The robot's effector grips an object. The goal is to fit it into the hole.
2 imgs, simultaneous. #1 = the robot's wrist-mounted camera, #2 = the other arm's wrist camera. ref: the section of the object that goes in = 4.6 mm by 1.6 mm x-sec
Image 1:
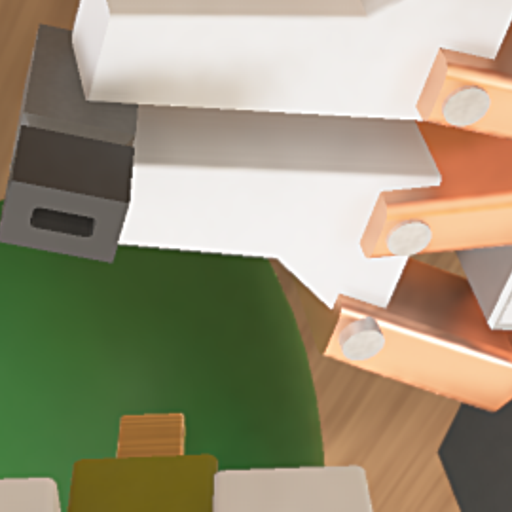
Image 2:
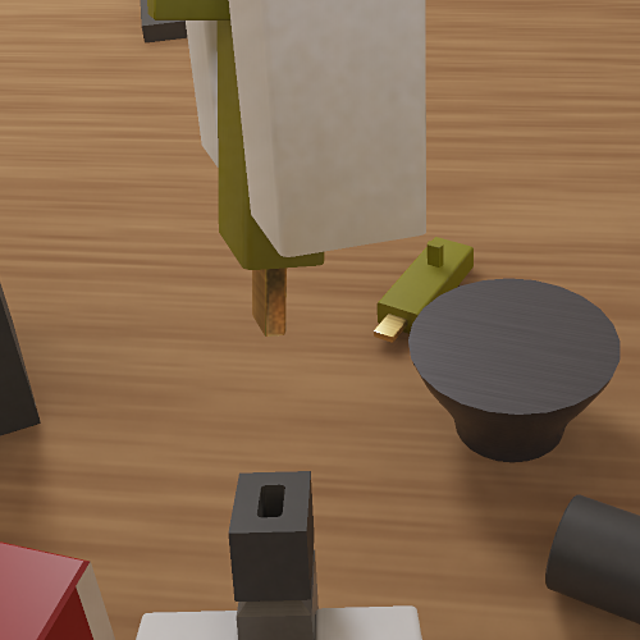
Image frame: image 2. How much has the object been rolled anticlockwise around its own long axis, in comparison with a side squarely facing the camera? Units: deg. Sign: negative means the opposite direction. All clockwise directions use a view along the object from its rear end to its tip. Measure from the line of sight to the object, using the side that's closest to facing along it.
14
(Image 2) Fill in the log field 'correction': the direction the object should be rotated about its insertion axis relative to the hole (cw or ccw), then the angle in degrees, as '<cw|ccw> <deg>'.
cw 18
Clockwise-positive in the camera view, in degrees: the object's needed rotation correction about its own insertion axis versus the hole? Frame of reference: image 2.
18°
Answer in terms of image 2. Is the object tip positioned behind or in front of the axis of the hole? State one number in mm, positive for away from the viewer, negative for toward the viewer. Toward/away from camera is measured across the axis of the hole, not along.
-8.2
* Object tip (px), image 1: [153, 422]
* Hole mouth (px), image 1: [63, 222]
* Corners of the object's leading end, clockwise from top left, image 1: [120, 415], [184, 412], [186, 429], [121, 432]
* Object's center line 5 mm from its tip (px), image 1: [149, 474]
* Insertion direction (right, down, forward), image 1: [-0.03, -0.56, 0.83]
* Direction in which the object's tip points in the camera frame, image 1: [-0.02, -0.50, 0.87]
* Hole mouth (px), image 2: [271, 500]
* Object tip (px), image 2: [268, 324]
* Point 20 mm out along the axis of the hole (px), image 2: [256, 296]
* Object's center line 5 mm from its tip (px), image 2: [269, 262]
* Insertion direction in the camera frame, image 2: [0.03, 0.92, 0.39]
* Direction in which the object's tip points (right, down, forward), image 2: [-0.04, 0.93, 0.36]
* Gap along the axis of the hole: 21.0 mm
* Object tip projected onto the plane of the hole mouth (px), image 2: [284, 554]
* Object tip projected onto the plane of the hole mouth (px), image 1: [163, 226]
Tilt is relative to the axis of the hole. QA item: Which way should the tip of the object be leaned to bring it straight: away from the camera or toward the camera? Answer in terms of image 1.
The tip should be leaned 4° toward the camera.
